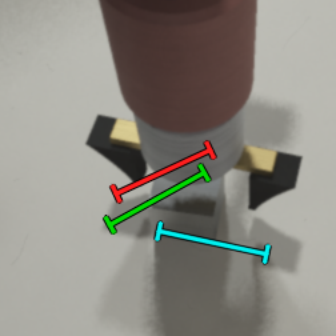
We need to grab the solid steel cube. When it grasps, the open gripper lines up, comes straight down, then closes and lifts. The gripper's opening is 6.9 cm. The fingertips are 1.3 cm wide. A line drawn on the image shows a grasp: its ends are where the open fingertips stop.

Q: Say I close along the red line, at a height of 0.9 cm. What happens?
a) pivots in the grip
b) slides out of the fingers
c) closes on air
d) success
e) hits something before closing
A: b
